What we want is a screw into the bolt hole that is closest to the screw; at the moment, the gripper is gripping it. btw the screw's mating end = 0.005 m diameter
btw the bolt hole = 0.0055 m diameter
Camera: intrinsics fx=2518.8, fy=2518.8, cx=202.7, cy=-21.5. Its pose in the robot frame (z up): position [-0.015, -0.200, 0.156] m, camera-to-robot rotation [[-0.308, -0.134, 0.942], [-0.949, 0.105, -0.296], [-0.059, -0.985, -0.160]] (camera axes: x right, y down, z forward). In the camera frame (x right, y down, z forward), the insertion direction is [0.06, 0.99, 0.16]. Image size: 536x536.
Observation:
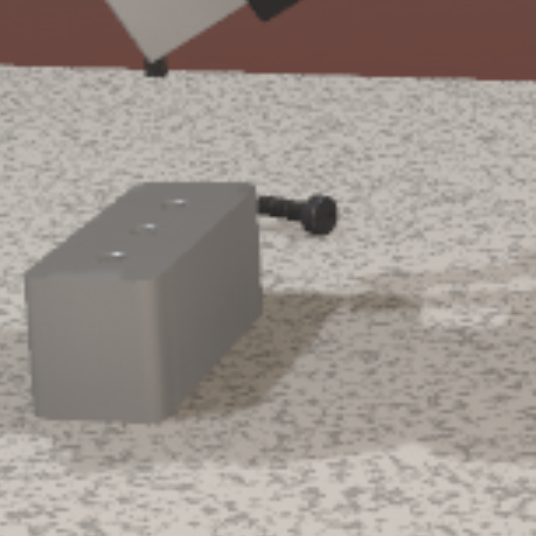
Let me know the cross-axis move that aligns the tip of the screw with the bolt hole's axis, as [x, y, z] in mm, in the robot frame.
[-2.8, -1.1, 0.0]
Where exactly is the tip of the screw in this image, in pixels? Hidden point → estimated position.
(156, 75)
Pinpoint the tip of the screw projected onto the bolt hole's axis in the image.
(165, 76)
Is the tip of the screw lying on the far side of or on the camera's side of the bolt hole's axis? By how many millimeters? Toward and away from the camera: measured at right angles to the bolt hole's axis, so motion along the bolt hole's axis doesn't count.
Can't tell exactly from this view: somewhere between 5 mm to the camera's side and 8 mm to the far side. A closer look or another angle would help.
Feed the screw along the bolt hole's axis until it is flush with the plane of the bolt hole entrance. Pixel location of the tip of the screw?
(164, 202)
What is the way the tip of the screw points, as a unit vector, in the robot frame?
[0.00, 0.00, -1.00]
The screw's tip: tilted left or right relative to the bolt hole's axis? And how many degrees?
Can't tell exactly from this view: probably between 21 deg left and 14 deg right. A closer look or another angle would help.
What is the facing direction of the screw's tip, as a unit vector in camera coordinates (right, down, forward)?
[0.06, 0.99, 0.16]
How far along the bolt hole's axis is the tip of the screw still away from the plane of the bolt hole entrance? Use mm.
27 mm
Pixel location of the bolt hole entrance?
(173, 204)
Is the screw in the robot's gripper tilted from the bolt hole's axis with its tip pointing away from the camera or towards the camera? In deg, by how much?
Hard to tell from this view: probably between 30 deg towards and 5 deg away. I'd look again from closer, or from another side.
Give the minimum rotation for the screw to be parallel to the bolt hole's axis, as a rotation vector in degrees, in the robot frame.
[0, 0, 0]
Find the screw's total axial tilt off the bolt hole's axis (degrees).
0
